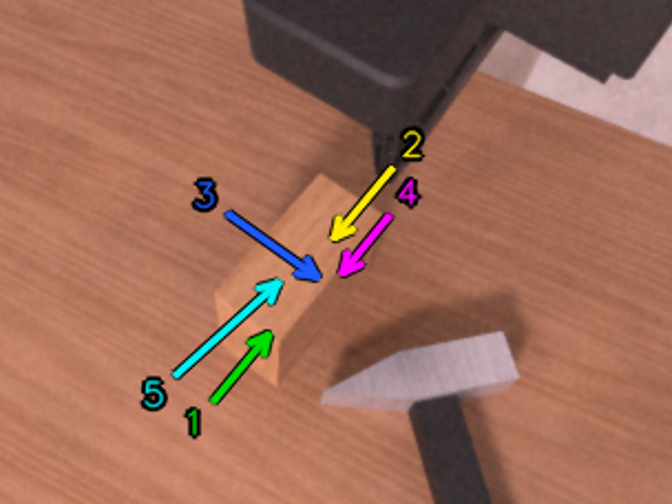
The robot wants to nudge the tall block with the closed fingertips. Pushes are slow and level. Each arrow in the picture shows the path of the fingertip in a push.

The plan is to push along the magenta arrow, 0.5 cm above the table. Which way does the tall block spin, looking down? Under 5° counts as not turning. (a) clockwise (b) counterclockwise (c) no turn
c
